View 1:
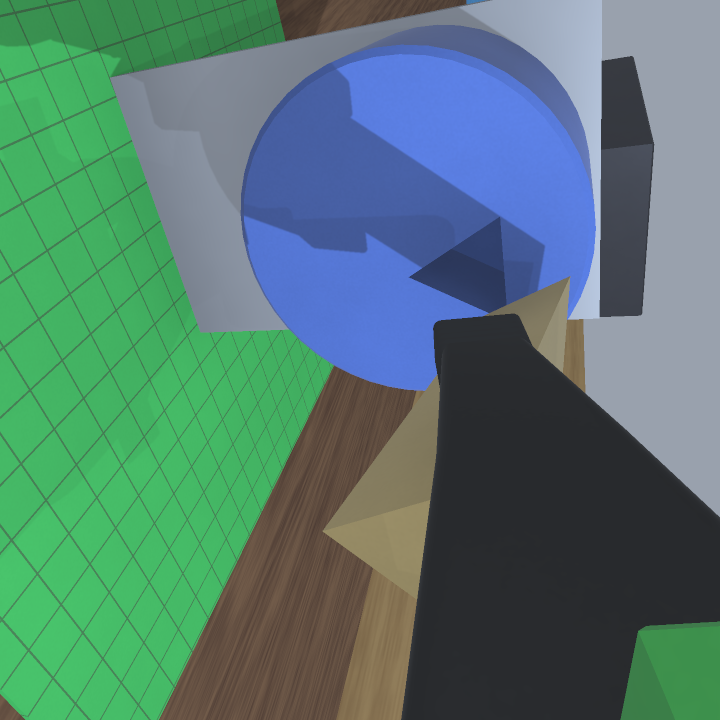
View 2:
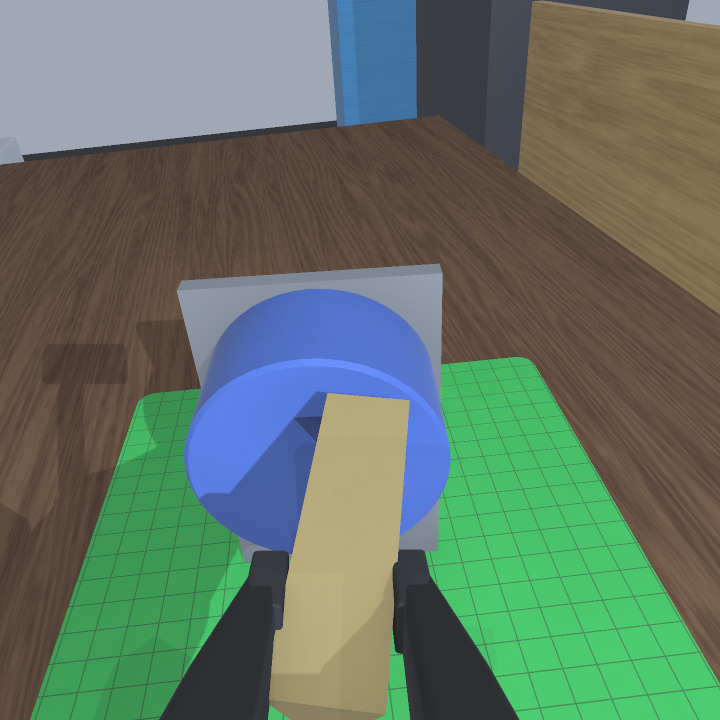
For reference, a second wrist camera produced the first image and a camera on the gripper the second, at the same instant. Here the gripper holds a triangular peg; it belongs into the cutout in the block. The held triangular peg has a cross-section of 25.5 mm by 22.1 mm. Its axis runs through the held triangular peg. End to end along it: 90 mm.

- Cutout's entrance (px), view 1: [471, 273]
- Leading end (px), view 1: [535, 323]
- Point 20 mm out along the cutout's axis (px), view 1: [460, 307]
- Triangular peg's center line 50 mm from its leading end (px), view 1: [489, 415]
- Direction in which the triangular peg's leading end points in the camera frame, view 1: [0.41, -0.40, 0.82]
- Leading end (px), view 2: [367, 413]
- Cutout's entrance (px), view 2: [339, 434]
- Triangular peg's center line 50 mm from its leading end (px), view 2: [347, 552]
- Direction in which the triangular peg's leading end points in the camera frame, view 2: [0.11, -0.66, 0.75]
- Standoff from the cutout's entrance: 10.0 mm
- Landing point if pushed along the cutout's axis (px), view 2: [366, 394]
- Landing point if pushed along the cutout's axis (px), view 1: [537, 305]

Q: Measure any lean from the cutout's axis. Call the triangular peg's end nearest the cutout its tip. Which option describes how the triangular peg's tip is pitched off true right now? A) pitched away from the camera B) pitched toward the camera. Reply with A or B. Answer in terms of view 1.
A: A

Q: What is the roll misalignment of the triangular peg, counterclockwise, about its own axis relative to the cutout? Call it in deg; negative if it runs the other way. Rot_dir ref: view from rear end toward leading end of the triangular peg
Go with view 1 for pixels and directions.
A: -5

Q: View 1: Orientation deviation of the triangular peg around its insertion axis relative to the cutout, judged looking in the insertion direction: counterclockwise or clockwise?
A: clockwise

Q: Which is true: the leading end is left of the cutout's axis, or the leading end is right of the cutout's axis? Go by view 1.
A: Right

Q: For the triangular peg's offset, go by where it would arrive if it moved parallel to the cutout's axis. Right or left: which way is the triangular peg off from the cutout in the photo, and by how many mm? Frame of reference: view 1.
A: Right, 18.5 mm

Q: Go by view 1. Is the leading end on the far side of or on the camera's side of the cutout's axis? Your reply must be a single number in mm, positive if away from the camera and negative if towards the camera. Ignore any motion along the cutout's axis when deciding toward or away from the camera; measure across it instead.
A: +6.1

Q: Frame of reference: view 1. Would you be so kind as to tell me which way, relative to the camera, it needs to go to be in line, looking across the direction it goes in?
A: Toward the camera
